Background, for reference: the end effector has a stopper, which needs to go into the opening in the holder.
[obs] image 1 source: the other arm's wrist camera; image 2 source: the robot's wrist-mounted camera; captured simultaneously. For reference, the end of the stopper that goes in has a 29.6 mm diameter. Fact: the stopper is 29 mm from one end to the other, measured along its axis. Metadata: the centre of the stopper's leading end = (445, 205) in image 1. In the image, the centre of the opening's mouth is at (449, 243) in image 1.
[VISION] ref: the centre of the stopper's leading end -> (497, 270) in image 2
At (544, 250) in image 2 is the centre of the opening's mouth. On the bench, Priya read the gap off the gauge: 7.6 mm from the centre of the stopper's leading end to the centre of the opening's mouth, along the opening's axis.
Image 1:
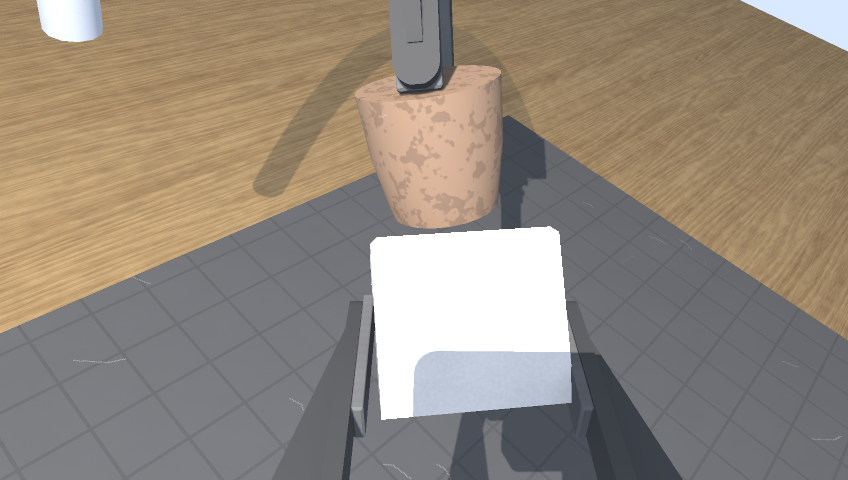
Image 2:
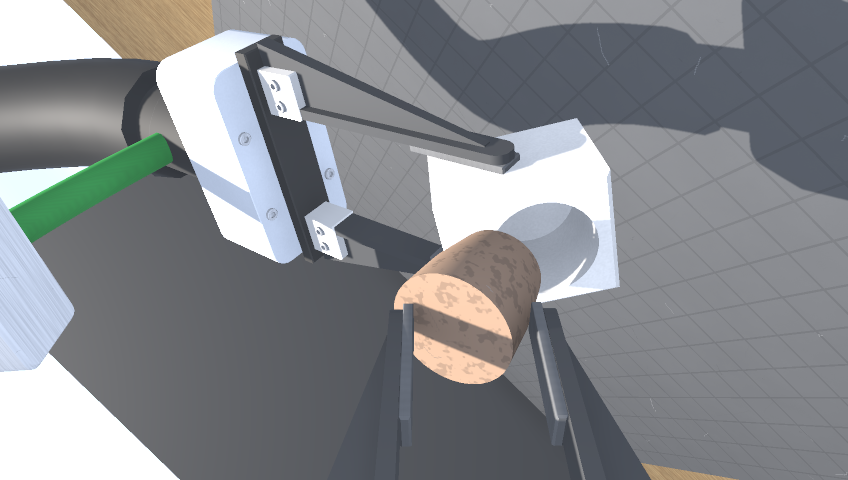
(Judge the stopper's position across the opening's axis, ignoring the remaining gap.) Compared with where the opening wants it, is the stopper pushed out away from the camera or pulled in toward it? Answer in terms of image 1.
Pulled in
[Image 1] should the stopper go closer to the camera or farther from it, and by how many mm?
farther from the camera, 14.2 mm
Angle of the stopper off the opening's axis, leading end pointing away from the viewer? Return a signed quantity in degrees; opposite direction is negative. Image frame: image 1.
30.5
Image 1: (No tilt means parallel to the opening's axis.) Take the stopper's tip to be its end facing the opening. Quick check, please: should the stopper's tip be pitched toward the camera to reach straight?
Yes
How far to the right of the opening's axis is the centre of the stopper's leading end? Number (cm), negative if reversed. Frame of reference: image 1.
-0.03
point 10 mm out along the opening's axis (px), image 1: (446, 204)
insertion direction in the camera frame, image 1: [0.07, 0.99, -0.09]
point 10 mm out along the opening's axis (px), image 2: (551, 270)
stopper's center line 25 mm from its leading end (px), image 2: (457, 322)
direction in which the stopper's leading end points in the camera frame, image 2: [0.48, -0.47, 0.74]
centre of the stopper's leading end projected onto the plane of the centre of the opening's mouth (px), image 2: (494, 254)
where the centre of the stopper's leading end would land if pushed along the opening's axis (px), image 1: (447, 238)
